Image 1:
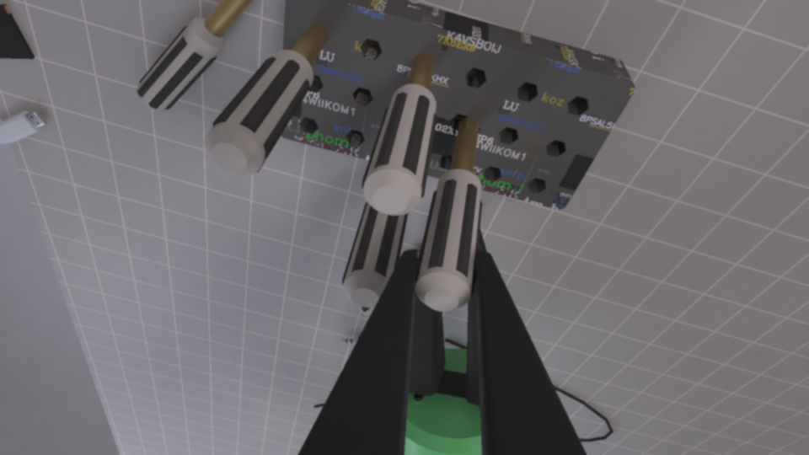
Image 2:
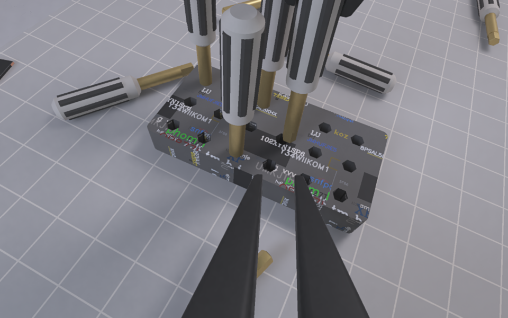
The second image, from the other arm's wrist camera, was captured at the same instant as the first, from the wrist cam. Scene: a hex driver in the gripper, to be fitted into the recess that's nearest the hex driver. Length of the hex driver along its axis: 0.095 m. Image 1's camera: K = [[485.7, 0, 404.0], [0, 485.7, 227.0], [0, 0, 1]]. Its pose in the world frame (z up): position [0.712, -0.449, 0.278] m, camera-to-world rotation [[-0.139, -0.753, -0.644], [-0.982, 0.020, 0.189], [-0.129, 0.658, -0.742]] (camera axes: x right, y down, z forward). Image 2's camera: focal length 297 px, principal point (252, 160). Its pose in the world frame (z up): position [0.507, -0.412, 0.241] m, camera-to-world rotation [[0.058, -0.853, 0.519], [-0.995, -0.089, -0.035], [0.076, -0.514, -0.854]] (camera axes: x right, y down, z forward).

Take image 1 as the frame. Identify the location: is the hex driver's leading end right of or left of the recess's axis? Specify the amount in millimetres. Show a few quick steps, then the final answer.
Tip at (469, 125), recess at (460, 123)
Gap along the axis ≈ 2.0 mm
Pushed straight in, it lands at (469, 122)
Its miss has a component of 8.8 px right
Scale that way ≈ 2.42 px/mm
Offset = 8.8 / 2.42 = 3.6 mm
=> right, 3.6 mm
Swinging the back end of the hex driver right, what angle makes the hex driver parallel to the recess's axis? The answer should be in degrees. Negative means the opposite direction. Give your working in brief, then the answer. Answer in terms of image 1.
Tip at (469, 125)
50 mm back along its center line: (457, 197)
If it were straight, that would be at (464, 199)
The difference has a component of 7.0 px left
At about 2.99 px/mm, that's 7.0 / 2.99 = 2.3 mm
Its back end leans asin(2.3 / 50) = 3° that way, so its tip points right
=> 3
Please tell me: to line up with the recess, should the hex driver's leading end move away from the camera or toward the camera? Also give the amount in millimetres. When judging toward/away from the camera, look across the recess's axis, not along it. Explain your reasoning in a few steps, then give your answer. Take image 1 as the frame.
Image 1: tip at (469, 125), recess at (460, 123)
Image 2: tip at (288, 138), recess at (282, 139)
Let g be the gap along the axis, d the offset away from image 1's camera, and s the offset to the right in image 1
s ≈ 3.6 mm
In image 1 it looks 0.7 mm out along the axis: 0.49 g + 0.87 d - 0.02 s = 0.7
In image 2 it looks 1.6 mm out along the axis: 0.6 g - 0.8 d + 0.07 s = 1.6
Solving: g = 2.0 mm, d = -0.2 mm
=> away, 0.2 mm
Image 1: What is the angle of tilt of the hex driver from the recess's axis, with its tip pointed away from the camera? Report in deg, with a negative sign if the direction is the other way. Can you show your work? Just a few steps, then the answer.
Tip at (469, 125)
50 mm back along its center line: (457, 197)
If it were straight, that would be at (464, 199)
The difference has a component of 1.4 px toward the camera
At about 2.35 px/mm, that's 1.4 / 2.35 = 0.6 mm
Its back end leans asin(0.6 / 50) = 1° that way, so its tip points away from the camera
=> 1
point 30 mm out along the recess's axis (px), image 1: (456, 163)
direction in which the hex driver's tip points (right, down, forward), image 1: [0.18, -0.65, 0.74]
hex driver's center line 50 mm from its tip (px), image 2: (303, 72)
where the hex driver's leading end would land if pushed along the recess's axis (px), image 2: (288, 139)
